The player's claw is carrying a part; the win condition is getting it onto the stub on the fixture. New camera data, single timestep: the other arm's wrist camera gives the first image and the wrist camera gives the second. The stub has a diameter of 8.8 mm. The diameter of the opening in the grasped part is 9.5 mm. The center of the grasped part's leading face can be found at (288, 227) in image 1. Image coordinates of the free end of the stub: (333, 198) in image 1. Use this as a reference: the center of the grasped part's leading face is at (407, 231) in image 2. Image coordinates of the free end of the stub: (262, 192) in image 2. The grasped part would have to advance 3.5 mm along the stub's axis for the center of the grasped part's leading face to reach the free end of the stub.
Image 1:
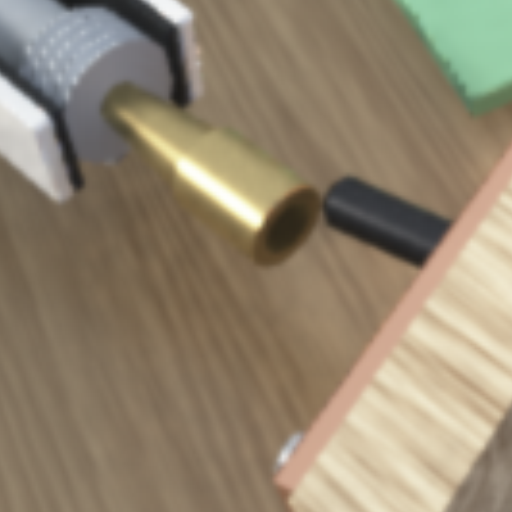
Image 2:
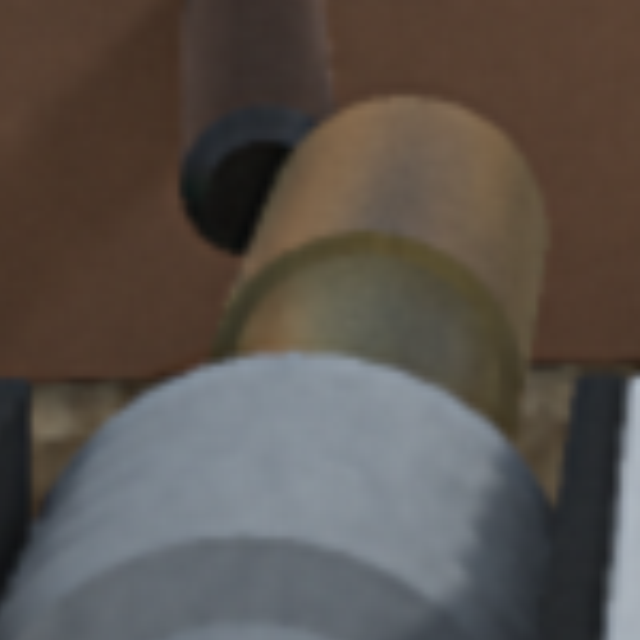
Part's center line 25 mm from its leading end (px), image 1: (178, 146)
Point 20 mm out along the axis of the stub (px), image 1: (230, 151)
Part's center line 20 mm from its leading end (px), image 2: (359, 405)
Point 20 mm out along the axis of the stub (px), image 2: (269, 372)
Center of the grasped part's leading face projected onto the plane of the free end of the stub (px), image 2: (402, 203)
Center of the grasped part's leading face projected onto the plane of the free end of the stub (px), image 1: (306, 236)
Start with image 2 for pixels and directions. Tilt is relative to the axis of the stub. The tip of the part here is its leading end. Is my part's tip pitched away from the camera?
Yes.
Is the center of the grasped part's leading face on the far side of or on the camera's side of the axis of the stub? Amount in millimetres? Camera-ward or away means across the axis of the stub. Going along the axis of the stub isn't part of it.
1.8 mm to the far side
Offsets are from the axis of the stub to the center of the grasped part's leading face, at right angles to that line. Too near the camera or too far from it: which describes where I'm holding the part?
Too far from it.
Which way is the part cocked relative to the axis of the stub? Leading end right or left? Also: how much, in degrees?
10° right
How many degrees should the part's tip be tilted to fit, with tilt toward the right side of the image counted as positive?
-10°
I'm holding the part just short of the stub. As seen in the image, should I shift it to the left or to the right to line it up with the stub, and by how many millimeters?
To the left, 7.5 mm
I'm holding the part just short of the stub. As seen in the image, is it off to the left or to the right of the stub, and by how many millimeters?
To the right, 7.5 mm
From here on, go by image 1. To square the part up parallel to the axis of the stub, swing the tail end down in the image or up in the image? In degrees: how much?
10° down
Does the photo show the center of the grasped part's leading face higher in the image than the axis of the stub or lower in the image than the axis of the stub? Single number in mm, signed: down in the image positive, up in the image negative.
7.2
